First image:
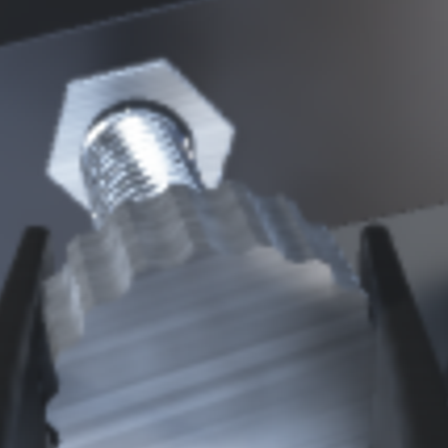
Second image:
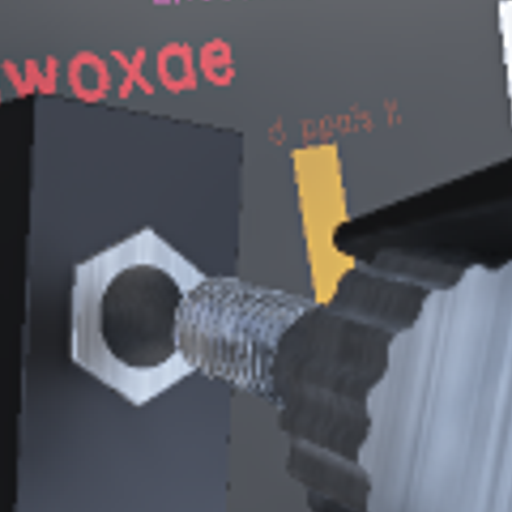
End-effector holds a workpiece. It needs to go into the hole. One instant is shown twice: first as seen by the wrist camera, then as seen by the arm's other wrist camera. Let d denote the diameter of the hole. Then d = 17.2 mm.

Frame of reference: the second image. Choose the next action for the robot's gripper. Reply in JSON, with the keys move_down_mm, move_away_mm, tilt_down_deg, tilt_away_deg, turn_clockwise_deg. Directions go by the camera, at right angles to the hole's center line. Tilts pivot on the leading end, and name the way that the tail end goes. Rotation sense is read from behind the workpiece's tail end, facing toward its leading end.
{"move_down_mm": -1.3, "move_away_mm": -4.6, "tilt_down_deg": -11, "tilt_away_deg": 5, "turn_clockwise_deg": 0}

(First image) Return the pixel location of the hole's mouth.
x=139, y=152

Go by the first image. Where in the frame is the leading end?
x=133, y=159

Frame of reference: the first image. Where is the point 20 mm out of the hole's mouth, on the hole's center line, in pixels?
x=133, y=211

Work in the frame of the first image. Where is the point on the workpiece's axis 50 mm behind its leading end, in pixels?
x=202, y=345

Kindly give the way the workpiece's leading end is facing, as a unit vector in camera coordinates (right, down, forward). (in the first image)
[-0.20, -0.53, 0.82]

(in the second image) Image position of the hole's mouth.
x=144, y=316

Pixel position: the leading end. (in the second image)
x=214, y=324

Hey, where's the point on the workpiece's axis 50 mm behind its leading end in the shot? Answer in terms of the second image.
x=424, y=399

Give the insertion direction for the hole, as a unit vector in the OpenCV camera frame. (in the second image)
[-0.61, -0.02, 0.79]

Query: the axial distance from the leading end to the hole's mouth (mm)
13 mm

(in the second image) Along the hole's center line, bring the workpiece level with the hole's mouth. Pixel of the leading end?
x=167, y=324

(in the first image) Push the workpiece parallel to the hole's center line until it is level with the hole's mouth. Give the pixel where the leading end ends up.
x=137, y=122

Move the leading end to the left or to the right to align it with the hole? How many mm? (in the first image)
Right, 1 mm

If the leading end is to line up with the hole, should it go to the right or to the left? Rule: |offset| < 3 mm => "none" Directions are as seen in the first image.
none

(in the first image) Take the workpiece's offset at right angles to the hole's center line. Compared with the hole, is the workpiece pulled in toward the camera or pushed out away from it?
Pulled in

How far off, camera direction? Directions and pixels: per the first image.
5 mm too close to the camera.
